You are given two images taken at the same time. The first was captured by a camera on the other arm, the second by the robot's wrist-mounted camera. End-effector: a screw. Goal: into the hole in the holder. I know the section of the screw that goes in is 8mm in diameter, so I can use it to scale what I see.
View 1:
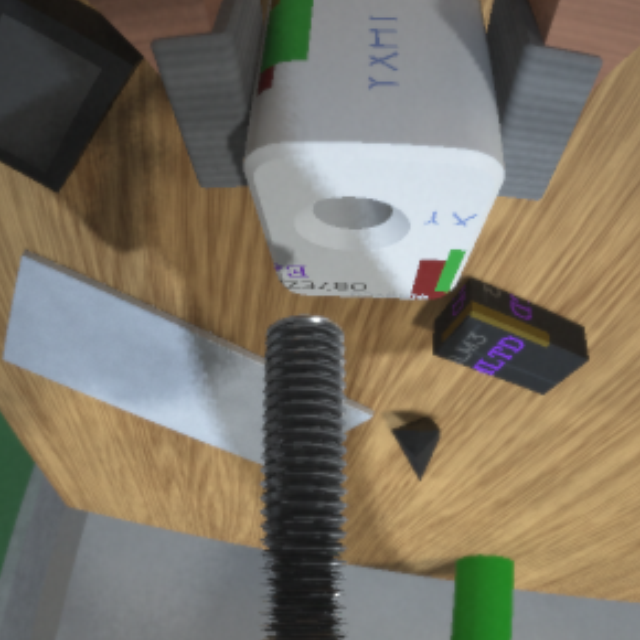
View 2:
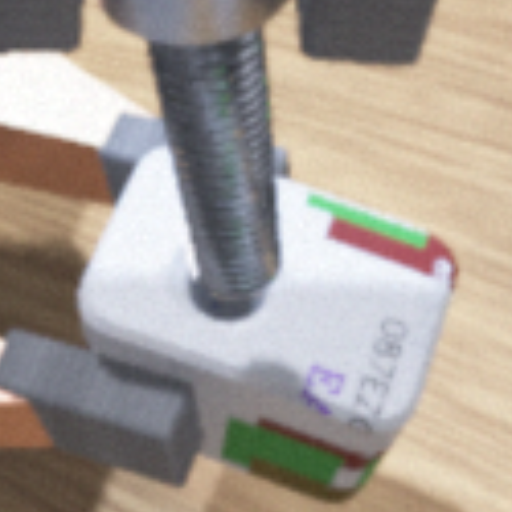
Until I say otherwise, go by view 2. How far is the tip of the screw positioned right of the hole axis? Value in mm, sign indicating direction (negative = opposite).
+0.6

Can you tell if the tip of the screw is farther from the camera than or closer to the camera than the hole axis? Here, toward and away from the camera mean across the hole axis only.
closer

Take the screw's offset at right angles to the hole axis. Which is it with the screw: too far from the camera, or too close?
Too close to the camera, 4.6 mm.

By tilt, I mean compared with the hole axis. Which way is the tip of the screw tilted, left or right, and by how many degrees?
Right, 9 degrees

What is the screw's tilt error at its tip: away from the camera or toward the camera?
The tip is off by 5° toward the camera.
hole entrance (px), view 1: [352, 226]
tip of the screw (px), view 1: [305, 332]
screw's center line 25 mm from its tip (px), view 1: [303, 592]
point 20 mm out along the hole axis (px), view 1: [345, 419]
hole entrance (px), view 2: [228, 277]
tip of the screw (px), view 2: [237, 264]
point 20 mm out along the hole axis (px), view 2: [243, 164]
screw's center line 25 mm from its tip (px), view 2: [208, 58]
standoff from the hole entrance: 11.2 mm
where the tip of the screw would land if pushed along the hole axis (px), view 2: [228, 319]
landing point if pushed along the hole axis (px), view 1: [310, 232]
